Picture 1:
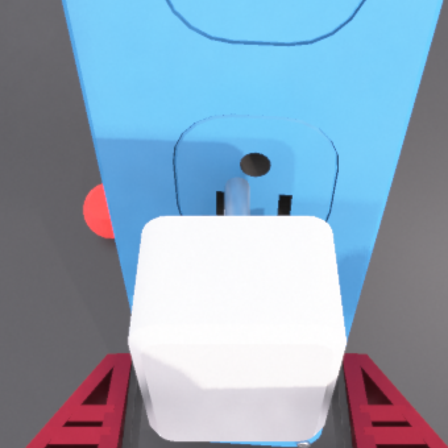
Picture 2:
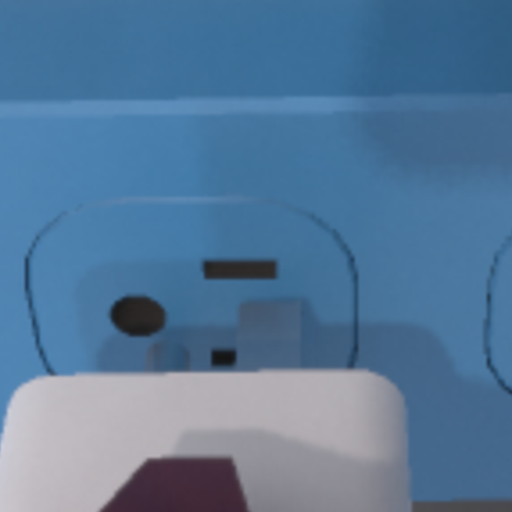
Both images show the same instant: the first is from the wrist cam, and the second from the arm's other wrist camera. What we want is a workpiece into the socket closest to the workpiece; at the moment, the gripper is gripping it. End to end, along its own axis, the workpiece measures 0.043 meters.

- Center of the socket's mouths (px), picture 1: [254, 188]
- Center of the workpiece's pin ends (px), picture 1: [237, 206]
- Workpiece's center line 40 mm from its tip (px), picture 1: [237, 381]
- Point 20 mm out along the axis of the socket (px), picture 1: [249, 264]
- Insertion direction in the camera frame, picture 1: [0.06, -0.80, 0.60]
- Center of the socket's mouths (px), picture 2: [194, 315]
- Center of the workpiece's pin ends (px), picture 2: [224, 353]
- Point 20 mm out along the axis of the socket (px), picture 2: [182, 459]
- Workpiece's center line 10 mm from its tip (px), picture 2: [219, 419]
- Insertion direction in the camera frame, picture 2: [0.02, -0.71, 0.71]
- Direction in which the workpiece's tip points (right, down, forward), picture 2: [0.02, -0.66, 0.75]
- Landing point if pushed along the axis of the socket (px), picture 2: [225, 337]
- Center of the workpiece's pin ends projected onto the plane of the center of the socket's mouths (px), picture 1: [237, 198]

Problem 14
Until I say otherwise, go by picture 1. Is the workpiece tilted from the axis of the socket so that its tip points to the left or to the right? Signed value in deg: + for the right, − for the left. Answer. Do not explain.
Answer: -4

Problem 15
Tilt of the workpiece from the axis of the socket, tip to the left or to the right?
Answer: Left

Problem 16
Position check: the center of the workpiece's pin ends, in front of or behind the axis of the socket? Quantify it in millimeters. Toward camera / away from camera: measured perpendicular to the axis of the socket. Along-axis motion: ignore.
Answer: Behind, 3 mm

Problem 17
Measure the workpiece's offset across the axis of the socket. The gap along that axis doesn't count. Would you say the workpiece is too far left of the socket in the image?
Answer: Yes

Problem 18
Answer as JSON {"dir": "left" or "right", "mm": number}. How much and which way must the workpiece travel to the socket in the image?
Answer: {"dir": "right", "mm": 3}
